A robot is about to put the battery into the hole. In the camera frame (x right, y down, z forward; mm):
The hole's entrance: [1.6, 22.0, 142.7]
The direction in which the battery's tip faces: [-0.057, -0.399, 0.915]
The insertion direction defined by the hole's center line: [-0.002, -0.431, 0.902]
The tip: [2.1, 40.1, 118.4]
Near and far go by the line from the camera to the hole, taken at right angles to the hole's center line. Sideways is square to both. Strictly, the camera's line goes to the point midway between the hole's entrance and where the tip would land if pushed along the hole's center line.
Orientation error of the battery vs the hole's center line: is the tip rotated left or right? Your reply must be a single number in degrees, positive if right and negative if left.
-3

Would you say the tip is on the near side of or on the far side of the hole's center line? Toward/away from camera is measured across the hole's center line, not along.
Far side

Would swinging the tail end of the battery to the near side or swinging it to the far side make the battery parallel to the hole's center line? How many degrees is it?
2° to the far side

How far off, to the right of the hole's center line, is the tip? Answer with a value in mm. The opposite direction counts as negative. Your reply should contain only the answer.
0.2
